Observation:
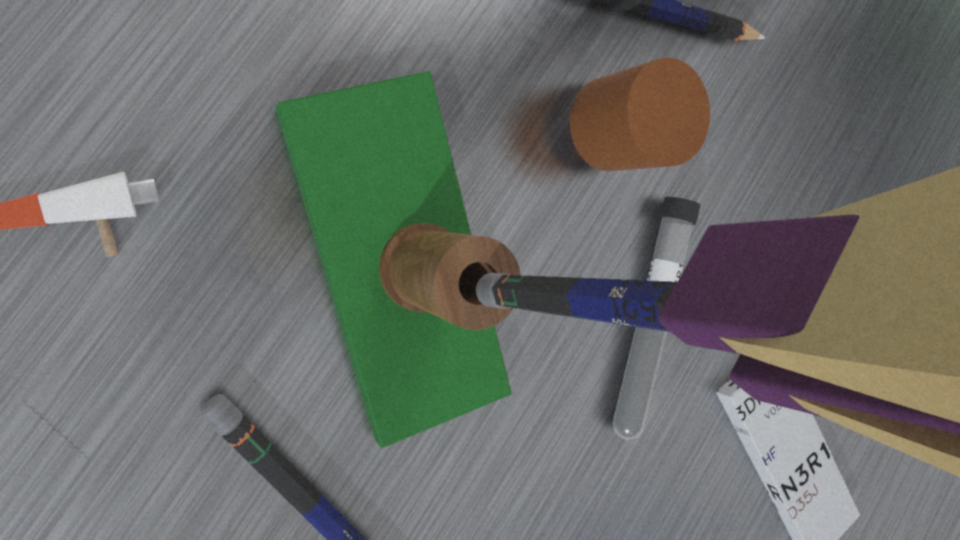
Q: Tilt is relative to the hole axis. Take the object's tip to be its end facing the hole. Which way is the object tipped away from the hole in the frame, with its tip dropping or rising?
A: dropping
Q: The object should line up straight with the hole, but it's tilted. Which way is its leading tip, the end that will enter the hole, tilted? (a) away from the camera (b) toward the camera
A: a
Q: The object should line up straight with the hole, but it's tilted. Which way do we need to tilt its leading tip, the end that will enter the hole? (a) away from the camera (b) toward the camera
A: b
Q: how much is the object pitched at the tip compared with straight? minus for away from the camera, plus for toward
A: -2.1°
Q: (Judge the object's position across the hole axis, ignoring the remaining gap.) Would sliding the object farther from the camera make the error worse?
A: Yes
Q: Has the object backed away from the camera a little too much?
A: Yes
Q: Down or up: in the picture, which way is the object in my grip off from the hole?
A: down
